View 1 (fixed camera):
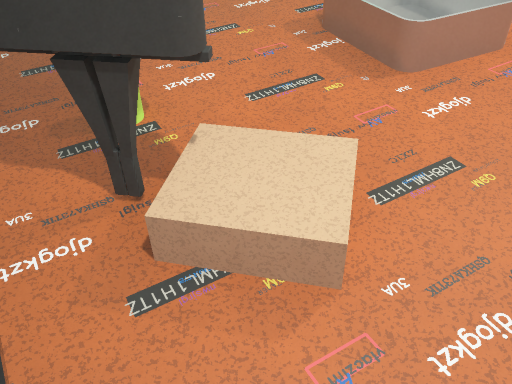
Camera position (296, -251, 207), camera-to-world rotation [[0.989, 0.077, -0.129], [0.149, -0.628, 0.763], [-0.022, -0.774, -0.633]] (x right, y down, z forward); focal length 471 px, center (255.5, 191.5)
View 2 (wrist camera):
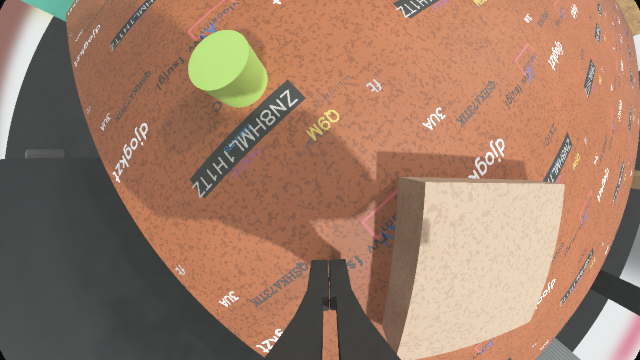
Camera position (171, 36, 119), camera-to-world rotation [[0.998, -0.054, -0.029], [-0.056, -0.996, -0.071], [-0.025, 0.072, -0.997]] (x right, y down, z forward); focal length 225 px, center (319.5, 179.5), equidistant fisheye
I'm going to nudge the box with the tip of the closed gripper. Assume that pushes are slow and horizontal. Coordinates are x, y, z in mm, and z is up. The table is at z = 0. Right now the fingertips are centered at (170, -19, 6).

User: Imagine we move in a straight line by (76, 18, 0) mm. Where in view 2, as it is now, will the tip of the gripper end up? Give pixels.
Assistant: (456, 222)

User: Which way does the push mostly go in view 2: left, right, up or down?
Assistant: right

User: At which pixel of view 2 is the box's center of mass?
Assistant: (483, 264)

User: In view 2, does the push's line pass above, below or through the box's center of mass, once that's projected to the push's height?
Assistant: Above it

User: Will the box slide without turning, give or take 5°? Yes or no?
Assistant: No

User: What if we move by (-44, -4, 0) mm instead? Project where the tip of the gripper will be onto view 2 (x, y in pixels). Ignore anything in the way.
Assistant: (252, 272)

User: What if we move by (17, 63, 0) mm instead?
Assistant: (356, 146)
